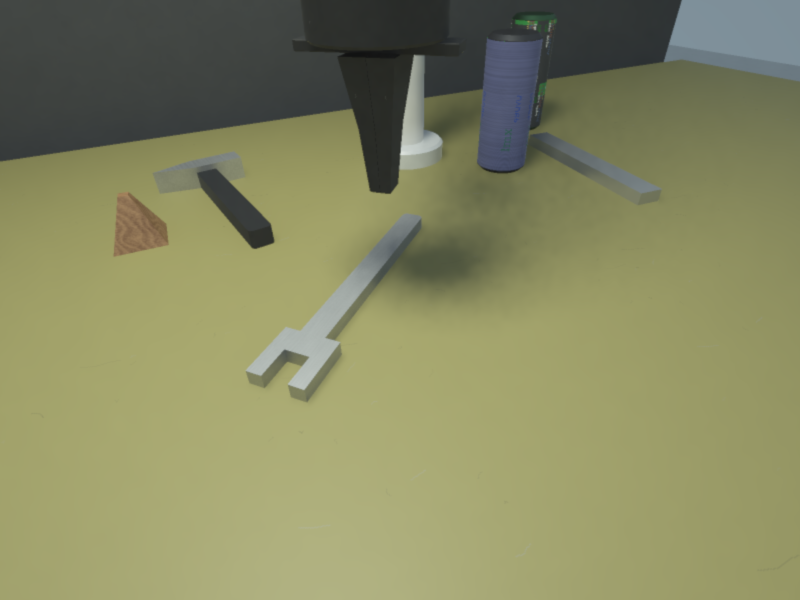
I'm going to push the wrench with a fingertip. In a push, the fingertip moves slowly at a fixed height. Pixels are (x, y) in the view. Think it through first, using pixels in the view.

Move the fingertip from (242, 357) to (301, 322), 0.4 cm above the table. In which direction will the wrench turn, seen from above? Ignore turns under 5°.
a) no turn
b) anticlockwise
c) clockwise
Center of mass: (354, 291)
Looking along the push, its line passes 0.1 cm left of the center of mass.
That leaves almost no lever to turn it.
Answer: a
